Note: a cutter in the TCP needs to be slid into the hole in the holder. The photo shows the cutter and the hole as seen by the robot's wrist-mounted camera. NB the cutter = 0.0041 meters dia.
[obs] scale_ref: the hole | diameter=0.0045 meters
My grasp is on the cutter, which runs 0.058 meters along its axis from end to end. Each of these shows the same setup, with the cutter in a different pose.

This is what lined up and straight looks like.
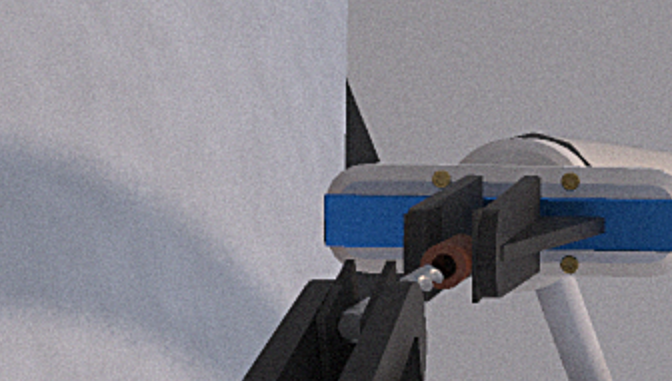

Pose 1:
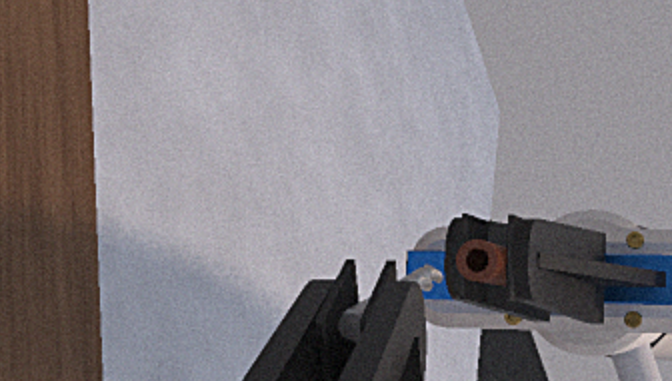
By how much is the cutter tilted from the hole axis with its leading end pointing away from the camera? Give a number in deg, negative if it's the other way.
9
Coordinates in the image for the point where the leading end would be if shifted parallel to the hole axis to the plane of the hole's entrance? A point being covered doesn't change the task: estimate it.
(475, 280)
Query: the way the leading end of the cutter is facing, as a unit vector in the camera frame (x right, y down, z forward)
[0.00, -0.13, 0.99]

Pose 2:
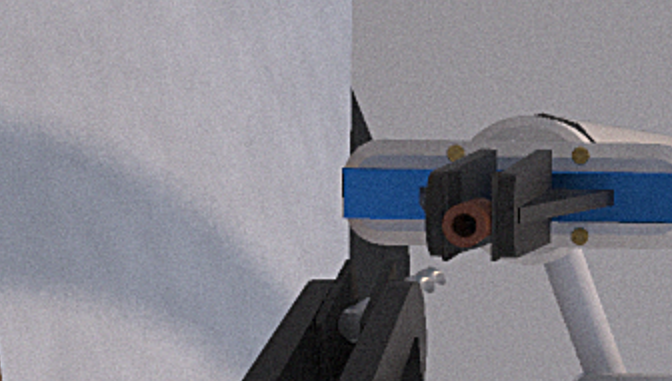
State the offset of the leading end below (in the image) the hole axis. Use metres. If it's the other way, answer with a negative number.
0.007
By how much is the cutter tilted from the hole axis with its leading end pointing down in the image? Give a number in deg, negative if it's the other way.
0
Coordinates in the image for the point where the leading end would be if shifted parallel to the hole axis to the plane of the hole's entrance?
(455, 262)
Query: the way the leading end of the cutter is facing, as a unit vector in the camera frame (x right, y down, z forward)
[0.01, -0.13, 0.99]
